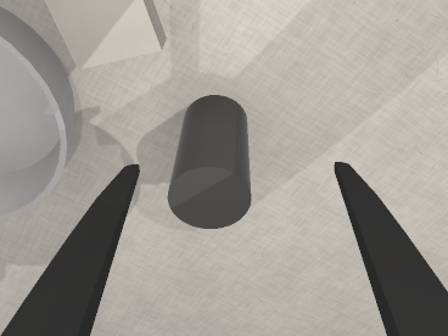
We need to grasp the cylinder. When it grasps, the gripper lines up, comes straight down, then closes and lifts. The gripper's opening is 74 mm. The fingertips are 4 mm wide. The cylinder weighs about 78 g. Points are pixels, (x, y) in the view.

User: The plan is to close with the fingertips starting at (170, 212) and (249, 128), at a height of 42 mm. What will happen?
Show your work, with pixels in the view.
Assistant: Way in: clear.
The fingers overlap it by 24 mm from their tips.
Width at the pads: 40 mm
Once gripped, the pads press on it head-on.
Weight: about 78 g
Center of mass: (213, 155), 2 mm horizontally from the middle of where it's gripped
The pads can hold that.
Answer: It's held firmly, and lifts cleanly.
